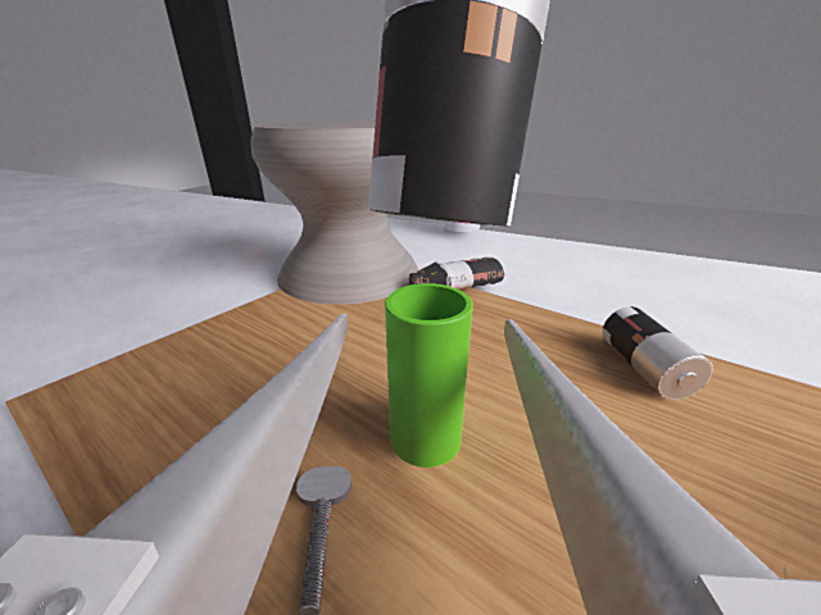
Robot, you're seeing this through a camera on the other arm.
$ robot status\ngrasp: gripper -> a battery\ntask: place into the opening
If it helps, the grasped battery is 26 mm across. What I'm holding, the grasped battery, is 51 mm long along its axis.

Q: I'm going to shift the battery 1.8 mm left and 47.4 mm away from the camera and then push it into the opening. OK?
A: No. Swing the battery's top 5.8° left and 14.2° towards the camera, pivoting on its tip. Then make that move, and push it straight in.
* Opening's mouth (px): (428, 301)
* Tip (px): (438, 219)
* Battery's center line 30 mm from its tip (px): (462, 34)
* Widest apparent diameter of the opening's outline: 76 px
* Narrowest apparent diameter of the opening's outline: 35 px
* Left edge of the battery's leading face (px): (369, 211)
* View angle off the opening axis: 62.7°
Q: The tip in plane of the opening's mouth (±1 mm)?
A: No
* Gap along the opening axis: 41.6 mm
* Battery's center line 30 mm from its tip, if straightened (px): (444, 16)
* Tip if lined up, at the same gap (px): (431, 177)
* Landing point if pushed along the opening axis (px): (432, 392)
